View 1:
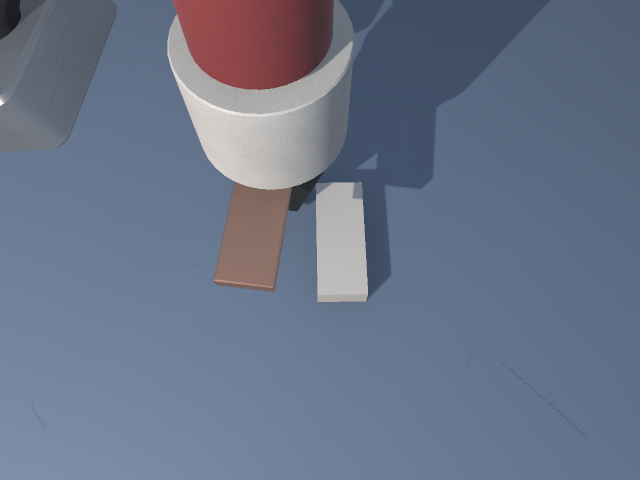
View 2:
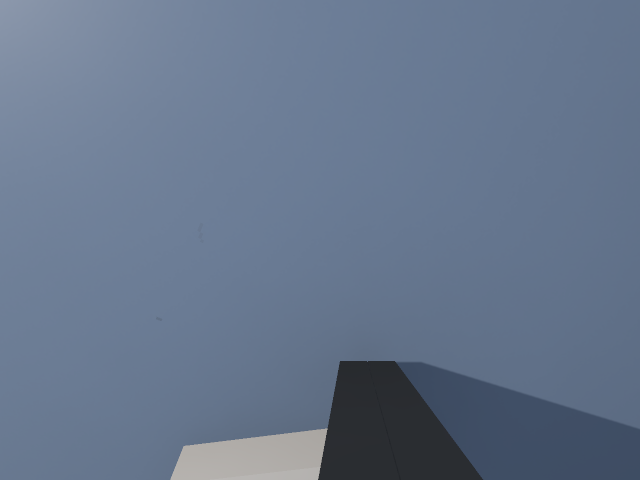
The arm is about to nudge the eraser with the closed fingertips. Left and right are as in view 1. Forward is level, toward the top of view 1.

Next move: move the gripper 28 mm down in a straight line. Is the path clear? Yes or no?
No
